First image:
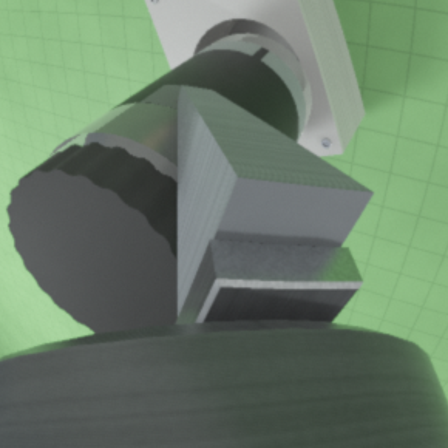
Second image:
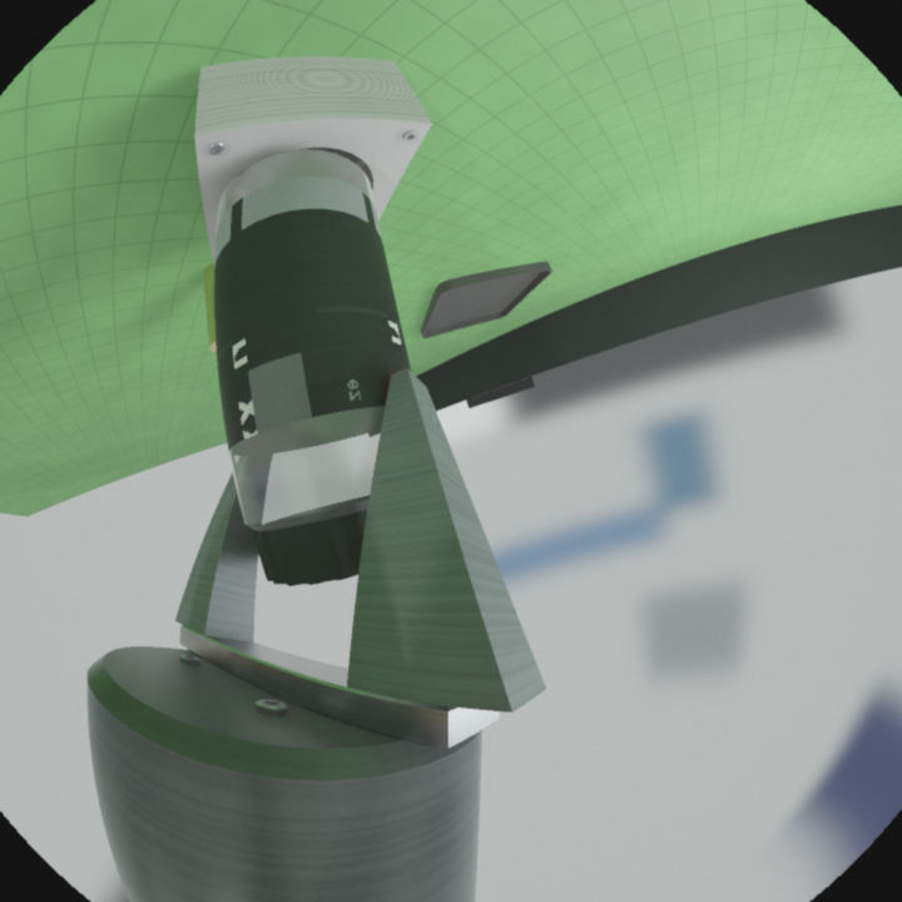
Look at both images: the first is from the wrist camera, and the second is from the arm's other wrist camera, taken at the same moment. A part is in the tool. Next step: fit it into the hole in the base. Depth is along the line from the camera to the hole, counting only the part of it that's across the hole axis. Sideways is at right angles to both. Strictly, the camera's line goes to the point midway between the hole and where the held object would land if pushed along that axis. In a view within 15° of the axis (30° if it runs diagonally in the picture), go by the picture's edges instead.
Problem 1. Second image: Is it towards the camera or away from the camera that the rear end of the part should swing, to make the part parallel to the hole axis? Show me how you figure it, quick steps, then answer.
Leading end at [294, 203]
50 mm back along its center line: [308, 336]
If it were straight, that would be at [330, 335]
The difference has a component of 4.2 px towards the camera
At about 1.18 px/mm, that's 4.2 / 1.18 = 3.6 mm
Its rear end leans asin(3.6 / 50) = 4° that way, so its leading end points away from the camera
So: away
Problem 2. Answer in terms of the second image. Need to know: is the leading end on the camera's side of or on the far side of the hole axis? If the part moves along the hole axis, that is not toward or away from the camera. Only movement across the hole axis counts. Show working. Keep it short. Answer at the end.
The second image: leading end at [294, 203], hole at [300, 202]
The first image: leading end at [251, 94], hole at [244, 81]
Let g be the gap along the axis, d the offset away from the second image's camera, and s the offset to the right in the second image
s ≈ -2.0 mm
In the second image it looks -0.3 mm out along the axis: 0.76 g + 0.65 d + 0.01 s = -0.3
In the first image it looks 5.6 mm across the axis (down is positive): -1.0 d - 0.07 s = 5.6
Solving: g = 4.3 mm, d = -5.5 mm
So: camera's side
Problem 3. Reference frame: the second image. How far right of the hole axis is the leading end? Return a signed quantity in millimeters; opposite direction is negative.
-2.0
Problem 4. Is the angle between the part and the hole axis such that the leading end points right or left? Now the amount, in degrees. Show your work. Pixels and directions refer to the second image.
Leading end at [294, 203]
50 mm back along its center line: [308, 336]
If it were straight, that would be at [330, 335]
The difference has a component of 21.4 px left
At about 3.62 px/mm, that's 21.4 / 3.62 = 5.9 mm
Its rear end leans asin(5.9 / 50) = 7° that way, so its leading end points right
So: right, 7 degrees
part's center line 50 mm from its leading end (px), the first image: [201, 148]
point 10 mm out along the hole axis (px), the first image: [233, 88]
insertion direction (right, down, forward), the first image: [0.57, -0.38, 0.73]
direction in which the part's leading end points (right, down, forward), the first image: [0.45, -0.40, 0.80]
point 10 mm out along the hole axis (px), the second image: [305, 223]
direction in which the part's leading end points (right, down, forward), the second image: [-0.23, -0.97, 0.00]
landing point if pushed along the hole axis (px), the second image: [292, 195]
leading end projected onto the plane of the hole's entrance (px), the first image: [255, 90]
